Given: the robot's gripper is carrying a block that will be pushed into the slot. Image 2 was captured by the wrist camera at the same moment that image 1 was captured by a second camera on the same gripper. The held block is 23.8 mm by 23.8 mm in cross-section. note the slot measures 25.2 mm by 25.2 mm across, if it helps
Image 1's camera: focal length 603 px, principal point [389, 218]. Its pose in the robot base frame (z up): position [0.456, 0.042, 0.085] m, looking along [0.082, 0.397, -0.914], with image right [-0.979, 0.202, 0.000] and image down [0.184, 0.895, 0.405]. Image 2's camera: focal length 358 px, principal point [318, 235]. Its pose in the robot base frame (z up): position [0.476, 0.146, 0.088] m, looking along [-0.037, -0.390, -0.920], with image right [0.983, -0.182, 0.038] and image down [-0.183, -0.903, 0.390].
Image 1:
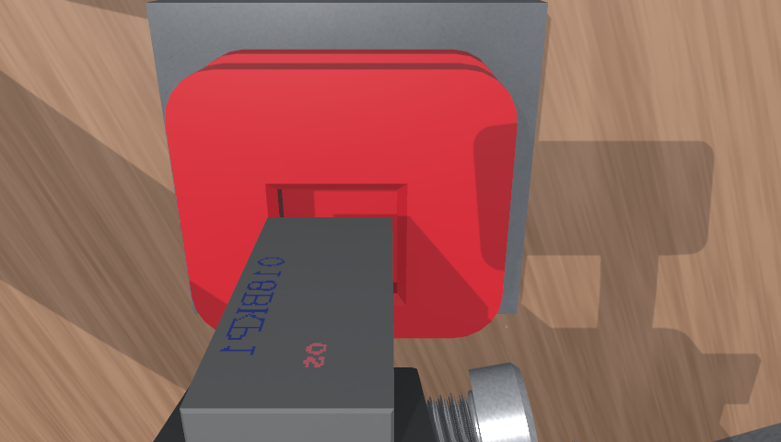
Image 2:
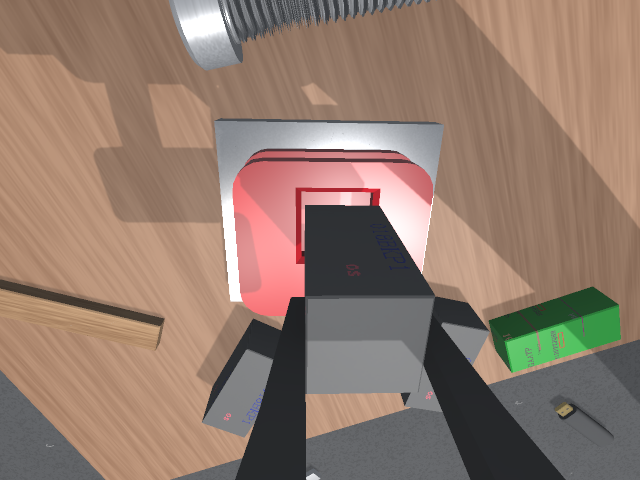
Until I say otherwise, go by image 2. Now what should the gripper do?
It's lined up and straight, so slide it straight in.

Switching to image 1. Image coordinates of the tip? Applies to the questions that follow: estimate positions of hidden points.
[332, 271]

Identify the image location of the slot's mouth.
[338, 247]

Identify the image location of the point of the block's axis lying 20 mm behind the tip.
[322, 328]

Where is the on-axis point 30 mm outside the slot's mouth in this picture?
[325, 326]

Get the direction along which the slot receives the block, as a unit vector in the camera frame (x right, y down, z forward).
[0.00, -0.41, 0.91]

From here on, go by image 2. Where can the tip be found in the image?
[340, 239]

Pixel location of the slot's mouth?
[336, 227]

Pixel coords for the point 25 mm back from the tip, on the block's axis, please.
[349, 276]

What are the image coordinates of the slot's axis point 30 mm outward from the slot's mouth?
[345, 266]

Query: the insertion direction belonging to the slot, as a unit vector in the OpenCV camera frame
[-0.04, -0.39, 0.92]

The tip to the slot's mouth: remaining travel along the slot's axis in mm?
10.4 mm

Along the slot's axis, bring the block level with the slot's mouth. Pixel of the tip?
[337, 227]

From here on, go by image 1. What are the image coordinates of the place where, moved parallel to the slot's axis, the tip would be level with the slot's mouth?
[336, 247]
